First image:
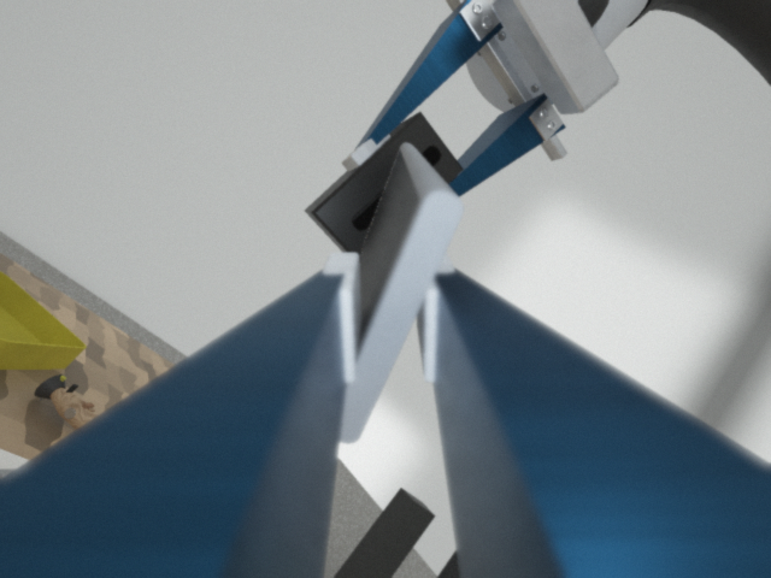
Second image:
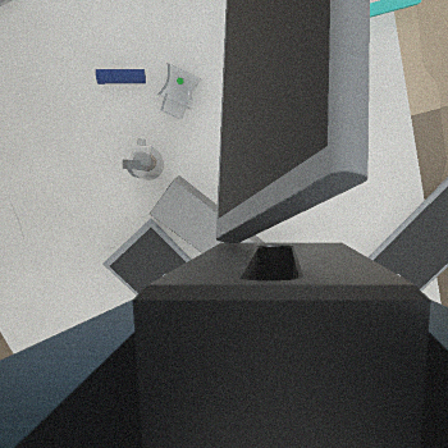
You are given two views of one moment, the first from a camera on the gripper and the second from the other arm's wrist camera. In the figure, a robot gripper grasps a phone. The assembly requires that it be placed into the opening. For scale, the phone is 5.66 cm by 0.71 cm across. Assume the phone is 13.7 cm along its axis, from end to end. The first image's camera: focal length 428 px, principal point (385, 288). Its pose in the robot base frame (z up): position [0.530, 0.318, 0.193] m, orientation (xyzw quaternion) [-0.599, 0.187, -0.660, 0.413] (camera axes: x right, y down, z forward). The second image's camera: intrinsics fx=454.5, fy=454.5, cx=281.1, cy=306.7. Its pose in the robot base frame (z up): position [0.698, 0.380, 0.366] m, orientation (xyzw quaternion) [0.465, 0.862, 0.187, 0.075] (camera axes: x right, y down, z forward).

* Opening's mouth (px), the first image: (397, 188)
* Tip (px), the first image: (387, 200)
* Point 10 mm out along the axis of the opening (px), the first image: (403, 187)
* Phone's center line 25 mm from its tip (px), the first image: (387, 211)
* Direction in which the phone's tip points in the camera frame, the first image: [0.00, -0.38, 0.93]
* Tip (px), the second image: (274, 216)
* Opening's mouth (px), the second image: (273, 257)
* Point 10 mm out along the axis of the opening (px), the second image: (272, 204)
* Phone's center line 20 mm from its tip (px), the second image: (277, 126)
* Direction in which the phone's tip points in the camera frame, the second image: [-0.03, 1.00, -0.10]
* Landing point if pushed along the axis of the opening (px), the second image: (274, 252)
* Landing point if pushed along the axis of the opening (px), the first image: (383, 200)

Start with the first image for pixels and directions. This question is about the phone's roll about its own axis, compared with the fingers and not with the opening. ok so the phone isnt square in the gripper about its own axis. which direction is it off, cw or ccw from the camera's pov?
cw

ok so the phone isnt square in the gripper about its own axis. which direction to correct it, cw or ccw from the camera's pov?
ccw

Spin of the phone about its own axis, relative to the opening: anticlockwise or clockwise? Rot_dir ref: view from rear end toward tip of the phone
Anticlockwise

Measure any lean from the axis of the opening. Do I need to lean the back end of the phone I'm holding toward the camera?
No.

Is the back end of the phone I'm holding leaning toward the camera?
Yes.

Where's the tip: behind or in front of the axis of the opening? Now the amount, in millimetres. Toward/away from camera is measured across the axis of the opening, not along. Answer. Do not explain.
In front, 7 mm

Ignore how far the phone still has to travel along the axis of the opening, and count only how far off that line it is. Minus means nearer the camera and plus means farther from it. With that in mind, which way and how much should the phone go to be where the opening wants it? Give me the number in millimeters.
+7 mm
